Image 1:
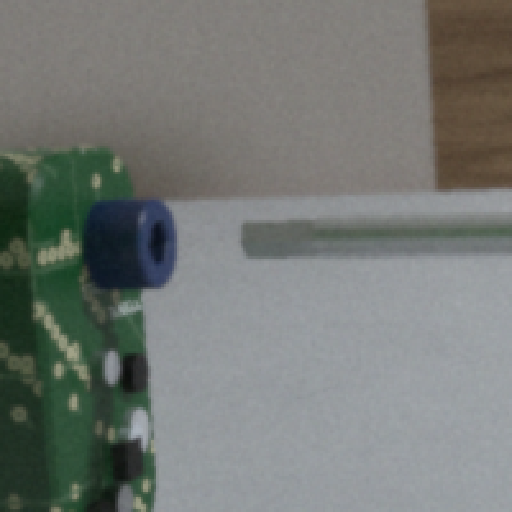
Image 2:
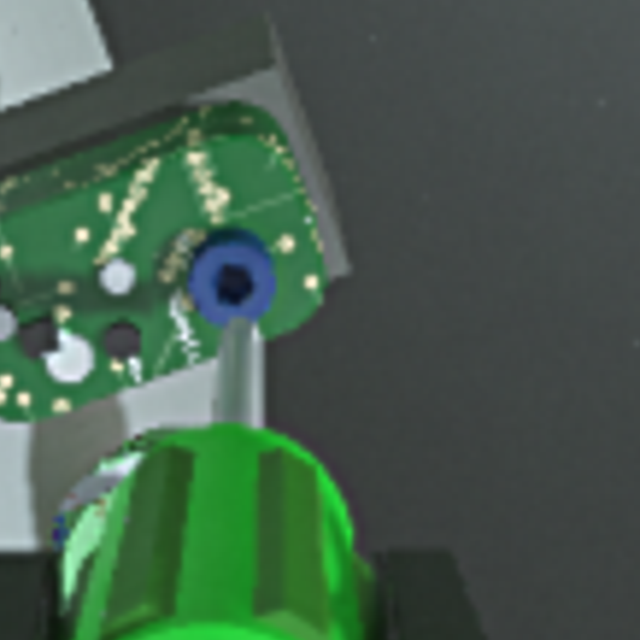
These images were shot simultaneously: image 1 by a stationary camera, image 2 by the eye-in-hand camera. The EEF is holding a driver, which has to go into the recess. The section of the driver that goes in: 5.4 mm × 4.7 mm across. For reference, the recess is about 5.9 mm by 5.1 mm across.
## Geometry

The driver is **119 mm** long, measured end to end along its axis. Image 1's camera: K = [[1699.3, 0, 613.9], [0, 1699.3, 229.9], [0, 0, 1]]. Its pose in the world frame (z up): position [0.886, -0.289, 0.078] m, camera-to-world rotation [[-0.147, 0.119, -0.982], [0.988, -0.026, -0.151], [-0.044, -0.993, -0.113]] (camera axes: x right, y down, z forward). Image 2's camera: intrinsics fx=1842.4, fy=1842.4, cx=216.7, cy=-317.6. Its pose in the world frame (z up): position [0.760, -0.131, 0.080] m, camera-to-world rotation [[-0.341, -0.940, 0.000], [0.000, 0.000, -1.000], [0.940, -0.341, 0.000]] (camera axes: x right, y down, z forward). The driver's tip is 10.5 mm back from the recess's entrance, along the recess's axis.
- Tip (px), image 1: (248, 238)
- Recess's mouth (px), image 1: (159, 243)
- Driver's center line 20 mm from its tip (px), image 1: (395, 235)
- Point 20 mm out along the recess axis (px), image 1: (312, 239)
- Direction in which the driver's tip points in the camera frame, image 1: [-0.97, 0.02, 0.24]
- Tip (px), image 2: (241, 336)
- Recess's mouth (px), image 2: (232, 286)
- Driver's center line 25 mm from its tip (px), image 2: (237, 393)
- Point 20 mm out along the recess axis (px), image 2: (233, 339)
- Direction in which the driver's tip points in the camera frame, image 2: [0.03, 0.09, 1.00]
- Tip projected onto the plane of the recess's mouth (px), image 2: (240, 308)
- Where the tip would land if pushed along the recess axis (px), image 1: (170, 240)
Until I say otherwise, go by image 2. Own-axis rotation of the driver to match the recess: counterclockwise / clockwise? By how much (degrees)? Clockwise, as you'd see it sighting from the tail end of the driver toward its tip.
Can't tell exactly from this view: probably between 25° clockwise and 6° counterclockwise. A closer look or another angle would help.
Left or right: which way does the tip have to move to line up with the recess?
Left
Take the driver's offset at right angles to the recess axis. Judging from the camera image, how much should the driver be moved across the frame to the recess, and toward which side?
1 mm toward the left
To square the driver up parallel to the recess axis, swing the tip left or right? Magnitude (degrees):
2° left
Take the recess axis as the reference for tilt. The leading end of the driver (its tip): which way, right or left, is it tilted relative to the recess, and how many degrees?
Right, 2°
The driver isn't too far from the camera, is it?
Yes, it is.
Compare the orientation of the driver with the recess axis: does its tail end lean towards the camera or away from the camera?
Towards
